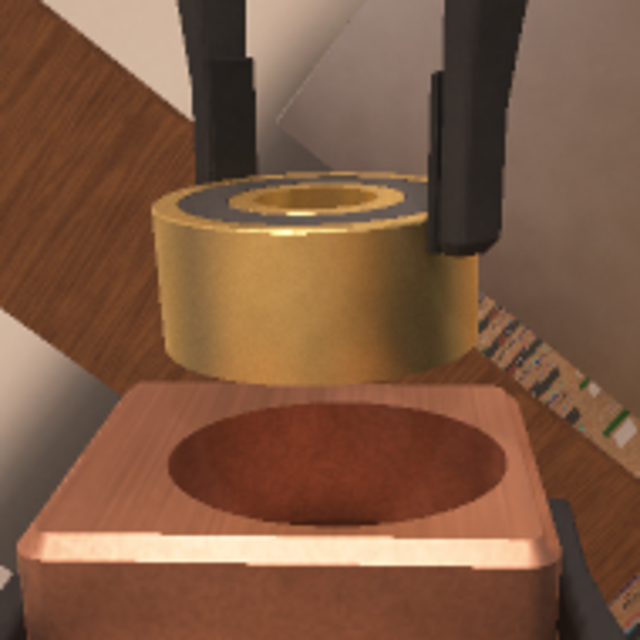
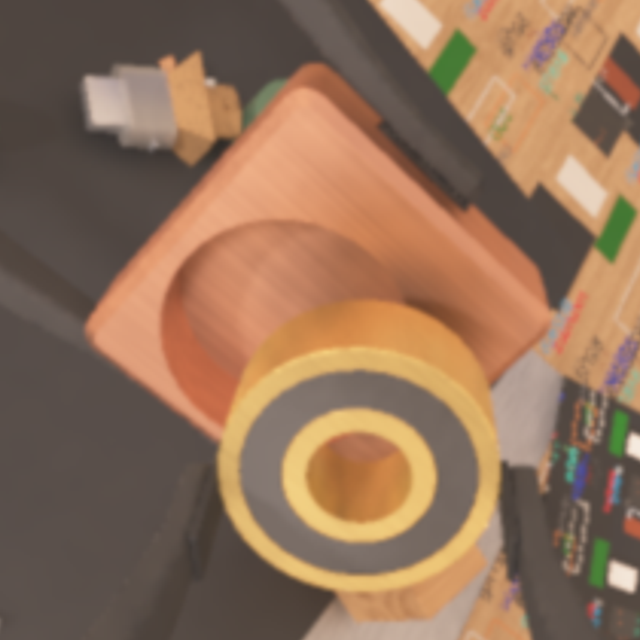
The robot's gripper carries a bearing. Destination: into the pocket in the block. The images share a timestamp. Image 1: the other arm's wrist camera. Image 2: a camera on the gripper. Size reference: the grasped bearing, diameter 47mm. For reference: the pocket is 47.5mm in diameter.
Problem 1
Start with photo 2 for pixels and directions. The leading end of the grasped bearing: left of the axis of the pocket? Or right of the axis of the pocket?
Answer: Right
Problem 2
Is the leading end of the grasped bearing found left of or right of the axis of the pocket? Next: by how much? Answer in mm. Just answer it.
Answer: Right, 16.9 mm
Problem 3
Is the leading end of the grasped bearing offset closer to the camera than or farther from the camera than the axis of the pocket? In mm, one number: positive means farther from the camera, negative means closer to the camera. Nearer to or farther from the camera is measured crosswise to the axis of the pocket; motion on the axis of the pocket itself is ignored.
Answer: 7.1
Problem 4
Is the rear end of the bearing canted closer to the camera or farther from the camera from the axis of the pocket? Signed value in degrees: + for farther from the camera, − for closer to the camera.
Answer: -1.9
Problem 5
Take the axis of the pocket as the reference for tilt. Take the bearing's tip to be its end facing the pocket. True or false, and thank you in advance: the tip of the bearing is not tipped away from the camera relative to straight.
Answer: False
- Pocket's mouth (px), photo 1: x=338, y=456
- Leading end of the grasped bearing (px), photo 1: x=322, y=335
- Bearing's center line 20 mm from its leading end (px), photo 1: x=316, y=201
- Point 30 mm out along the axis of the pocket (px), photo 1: x=336, y=242
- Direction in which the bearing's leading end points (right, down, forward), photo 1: [0.02, 0.92, 0.40]
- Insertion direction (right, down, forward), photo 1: [0.00, 0.93, 0.38]
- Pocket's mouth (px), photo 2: x=285, y=340
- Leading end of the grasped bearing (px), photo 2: x=364, y=420
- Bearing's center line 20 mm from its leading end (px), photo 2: x=359, y=476
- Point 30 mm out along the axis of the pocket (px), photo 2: x=265, y=419
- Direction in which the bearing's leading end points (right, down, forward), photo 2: [0.02, -0.47, 0.88]
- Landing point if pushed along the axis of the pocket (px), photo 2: x=367, y=387
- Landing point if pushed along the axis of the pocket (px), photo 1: x=322, y=413
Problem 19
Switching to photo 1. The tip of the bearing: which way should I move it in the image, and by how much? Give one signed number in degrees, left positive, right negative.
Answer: 1.5°
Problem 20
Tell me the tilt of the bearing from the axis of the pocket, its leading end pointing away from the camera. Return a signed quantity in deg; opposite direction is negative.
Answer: 1.2
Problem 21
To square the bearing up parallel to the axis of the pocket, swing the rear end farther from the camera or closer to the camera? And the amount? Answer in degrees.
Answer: Farther, 1.2°
